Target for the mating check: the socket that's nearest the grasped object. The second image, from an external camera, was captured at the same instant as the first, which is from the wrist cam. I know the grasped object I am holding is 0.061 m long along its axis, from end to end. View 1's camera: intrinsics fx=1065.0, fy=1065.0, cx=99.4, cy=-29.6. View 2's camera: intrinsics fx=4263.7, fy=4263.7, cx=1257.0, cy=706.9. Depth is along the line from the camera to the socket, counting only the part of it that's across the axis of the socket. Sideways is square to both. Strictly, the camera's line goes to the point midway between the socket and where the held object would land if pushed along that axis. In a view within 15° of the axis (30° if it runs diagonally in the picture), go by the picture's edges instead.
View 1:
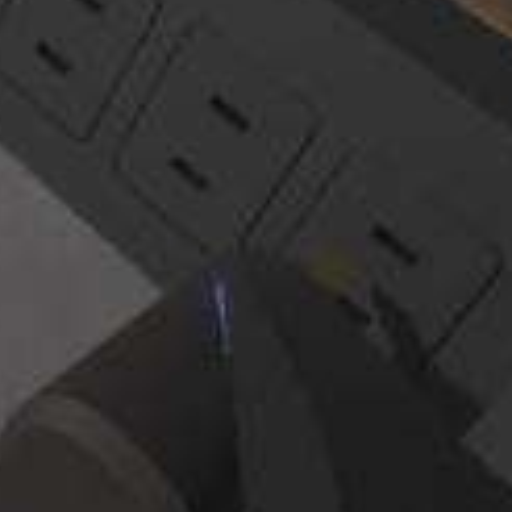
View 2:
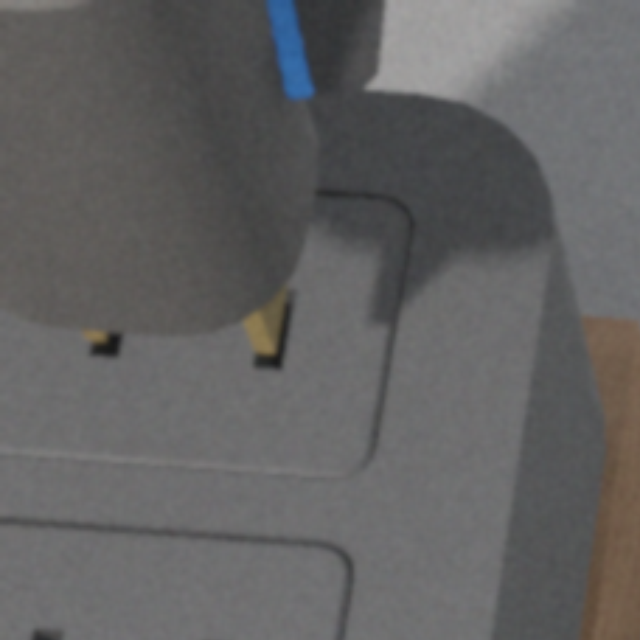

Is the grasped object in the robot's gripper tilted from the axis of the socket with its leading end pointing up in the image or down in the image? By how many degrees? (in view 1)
0°
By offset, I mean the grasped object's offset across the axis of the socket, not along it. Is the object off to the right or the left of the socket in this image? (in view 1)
The left
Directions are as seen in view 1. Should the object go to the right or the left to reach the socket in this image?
The right
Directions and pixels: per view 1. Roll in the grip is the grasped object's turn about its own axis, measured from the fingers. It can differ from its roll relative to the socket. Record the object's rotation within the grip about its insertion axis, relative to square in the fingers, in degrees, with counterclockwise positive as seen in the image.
-14°
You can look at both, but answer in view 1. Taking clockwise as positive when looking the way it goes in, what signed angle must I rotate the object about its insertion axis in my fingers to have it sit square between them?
-14°
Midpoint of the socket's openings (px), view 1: [371, 277]
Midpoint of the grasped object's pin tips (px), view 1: [314, 293]
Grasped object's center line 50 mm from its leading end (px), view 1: [128, 481]
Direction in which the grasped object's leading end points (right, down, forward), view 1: [0.54, -0.12, 0.83]
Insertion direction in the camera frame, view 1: [0.54, -0.12, 0.83]
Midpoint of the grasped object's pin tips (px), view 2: [188, 312]
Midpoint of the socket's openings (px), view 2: [193, 322]
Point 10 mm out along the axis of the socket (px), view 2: [166, 258]
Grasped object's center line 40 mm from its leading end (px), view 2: [68, 21]
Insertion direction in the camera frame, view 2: [-0.03, 0.40, 0.92]
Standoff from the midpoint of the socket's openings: 10 mm
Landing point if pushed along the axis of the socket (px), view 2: [213, 373]
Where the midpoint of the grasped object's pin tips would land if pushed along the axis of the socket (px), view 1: [338, 268]
